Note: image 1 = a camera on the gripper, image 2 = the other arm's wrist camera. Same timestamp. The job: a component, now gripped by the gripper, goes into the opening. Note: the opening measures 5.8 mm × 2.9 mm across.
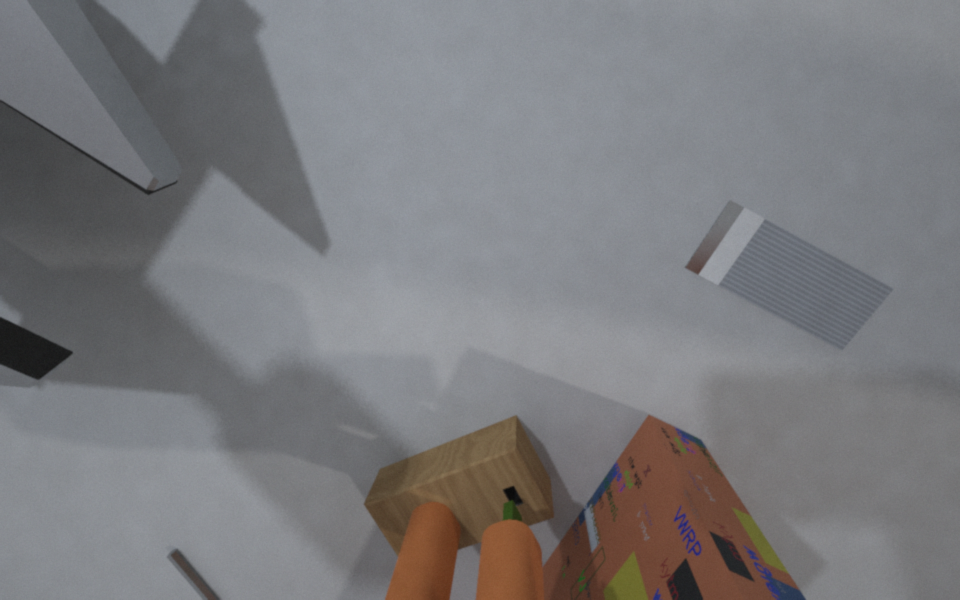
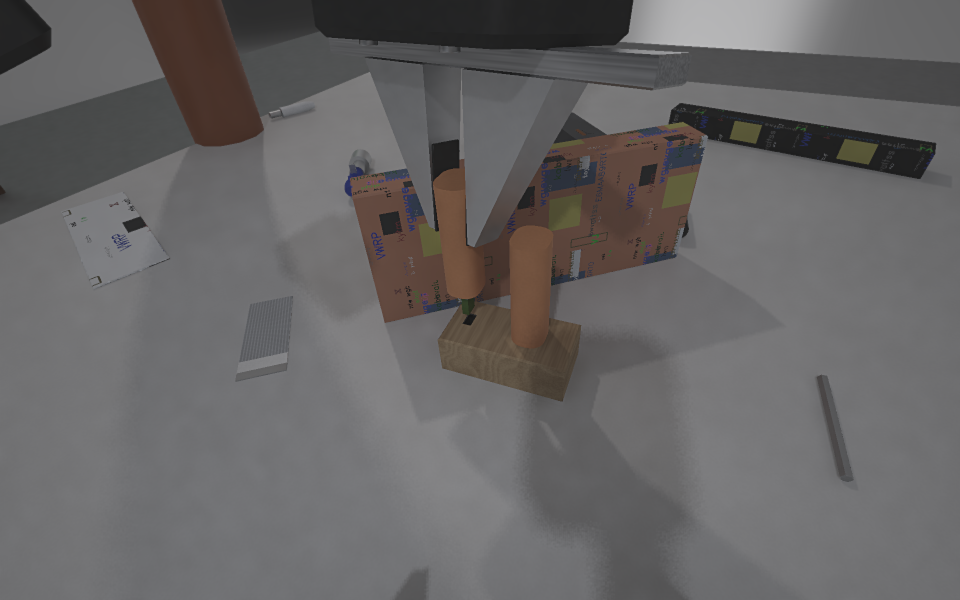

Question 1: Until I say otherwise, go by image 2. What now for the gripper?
It's lined up and straight, so push it straight in.
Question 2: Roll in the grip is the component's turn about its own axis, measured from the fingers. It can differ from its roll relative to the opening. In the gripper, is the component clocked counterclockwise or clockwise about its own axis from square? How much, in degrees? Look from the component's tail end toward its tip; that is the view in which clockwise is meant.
Counterclockwise, 24 degrees
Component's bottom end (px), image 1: [512, 509]
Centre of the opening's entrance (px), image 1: [513, 496]
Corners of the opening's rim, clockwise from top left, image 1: [503, 490], [513, 486], [522, 503], [512, 506]
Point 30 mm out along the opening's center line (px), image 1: [510, 596]
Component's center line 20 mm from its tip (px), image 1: [511, 574]
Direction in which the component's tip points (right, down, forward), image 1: [0.09, -0.28, 0.95]
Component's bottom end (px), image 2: [468, 310]
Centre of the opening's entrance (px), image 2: [469, 319]
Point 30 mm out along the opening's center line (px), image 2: [463, 255]
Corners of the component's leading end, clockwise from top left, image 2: [468, 304], [474, 306], [469, 315], [462, 313]
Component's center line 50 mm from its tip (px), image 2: [457, 190]
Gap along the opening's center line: 4.8 mm
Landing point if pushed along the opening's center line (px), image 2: [469, 319]
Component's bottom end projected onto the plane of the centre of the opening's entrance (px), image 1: [513, 496]
